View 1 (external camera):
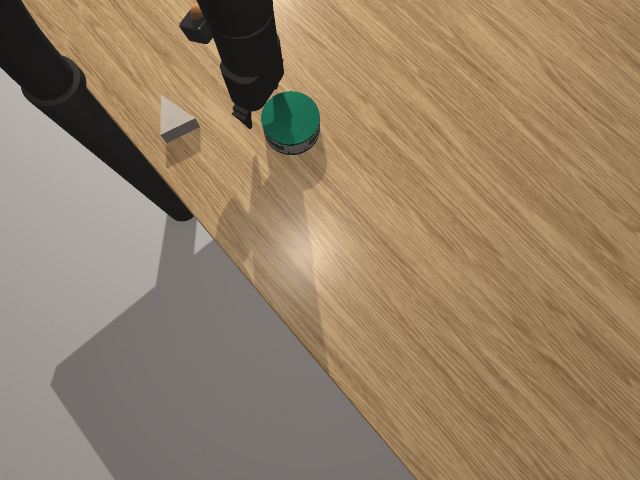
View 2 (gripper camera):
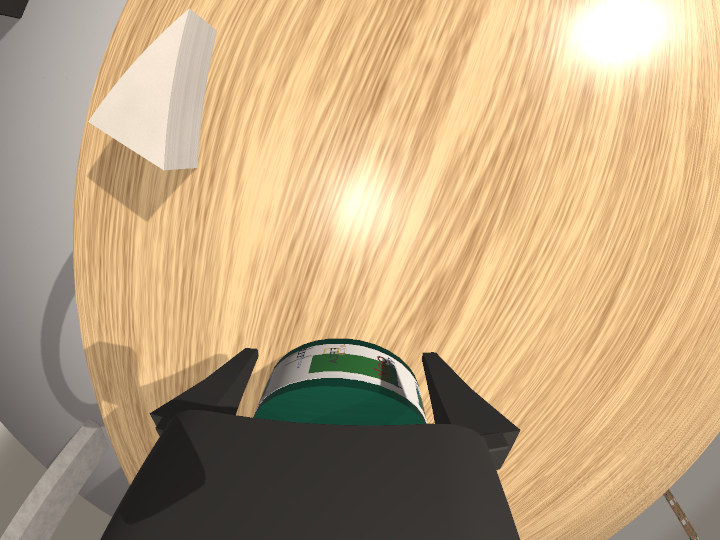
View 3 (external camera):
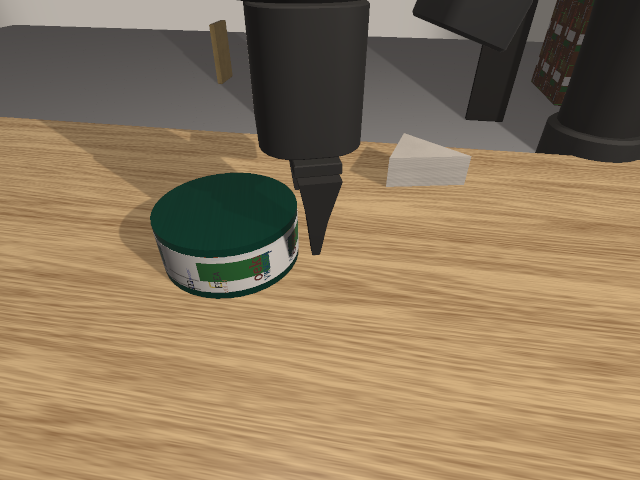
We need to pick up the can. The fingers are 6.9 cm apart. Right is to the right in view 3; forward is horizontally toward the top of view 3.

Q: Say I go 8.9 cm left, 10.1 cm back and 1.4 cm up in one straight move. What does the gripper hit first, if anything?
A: The can
